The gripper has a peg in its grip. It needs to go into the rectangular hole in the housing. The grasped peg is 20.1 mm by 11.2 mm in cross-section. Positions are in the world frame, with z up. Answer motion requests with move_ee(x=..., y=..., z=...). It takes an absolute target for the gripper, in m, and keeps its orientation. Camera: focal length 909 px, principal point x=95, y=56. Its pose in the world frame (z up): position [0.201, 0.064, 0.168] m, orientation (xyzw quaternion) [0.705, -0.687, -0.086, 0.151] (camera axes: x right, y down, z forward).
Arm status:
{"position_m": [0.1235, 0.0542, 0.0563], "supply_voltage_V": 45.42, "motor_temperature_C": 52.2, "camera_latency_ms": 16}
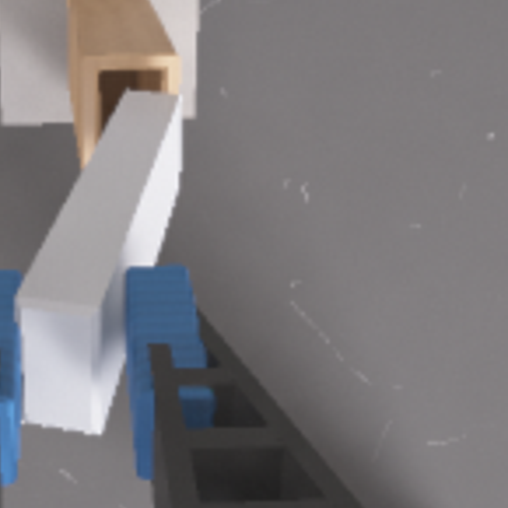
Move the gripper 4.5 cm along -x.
move_ee(x=0.0785, y=0.0542, z=0.0563)
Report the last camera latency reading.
16 ms
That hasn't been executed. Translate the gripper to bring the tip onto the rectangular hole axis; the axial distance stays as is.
move_ee(x=0.1255, y=0.0587, z=0.0563)
